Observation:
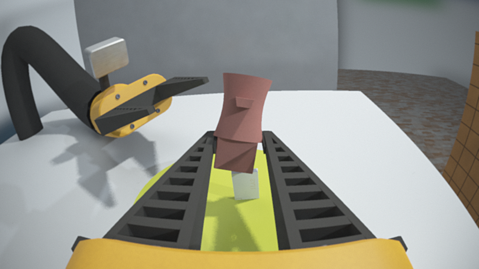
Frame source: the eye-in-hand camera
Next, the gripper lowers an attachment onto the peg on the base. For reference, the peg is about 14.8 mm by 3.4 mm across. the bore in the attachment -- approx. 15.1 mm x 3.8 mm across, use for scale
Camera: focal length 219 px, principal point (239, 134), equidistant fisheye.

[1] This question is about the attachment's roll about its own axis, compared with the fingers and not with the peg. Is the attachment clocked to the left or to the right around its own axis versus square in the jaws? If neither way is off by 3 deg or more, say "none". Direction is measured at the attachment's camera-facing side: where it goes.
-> none

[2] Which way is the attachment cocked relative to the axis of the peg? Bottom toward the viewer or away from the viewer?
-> Toward

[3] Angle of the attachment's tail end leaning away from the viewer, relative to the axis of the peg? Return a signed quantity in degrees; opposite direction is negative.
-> 20

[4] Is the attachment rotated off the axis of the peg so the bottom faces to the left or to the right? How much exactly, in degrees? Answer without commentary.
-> Left, 15 deg

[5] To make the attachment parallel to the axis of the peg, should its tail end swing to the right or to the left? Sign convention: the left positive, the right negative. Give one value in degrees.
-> 15

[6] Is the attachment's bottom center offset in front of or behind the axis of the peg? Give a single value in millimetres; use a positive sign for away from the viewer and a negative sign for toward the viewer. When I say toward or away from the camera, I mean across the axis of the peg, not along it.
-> -4.4

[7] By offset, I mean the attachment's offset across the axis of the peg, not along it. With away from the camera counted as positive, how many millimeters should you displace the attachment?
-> 4.4 mm

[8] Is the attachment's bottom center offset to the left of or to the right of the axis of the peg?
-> Left

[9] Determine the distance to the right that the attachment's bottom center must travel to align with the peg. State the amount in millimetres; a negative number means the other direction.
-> 5.9
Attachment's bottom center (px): (233, 169)
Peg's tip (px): (244, 171)
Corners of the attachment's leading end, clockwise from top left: (214, 163), (251, 169), (252, 174), (213, 168)
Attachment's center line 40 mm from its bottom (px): (245, 92)
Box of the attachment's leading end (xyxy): [213, 163, 252, 174]
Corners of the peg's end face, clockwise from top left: (231, 170), (257, 168), (257, 171), (231, 174)
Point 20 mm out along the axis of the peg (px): (241, 139)
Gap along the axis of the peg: 5.6 mm
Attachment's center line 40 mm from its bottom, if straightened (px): (223, 95)
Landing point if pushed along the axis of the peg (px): (234, 177)
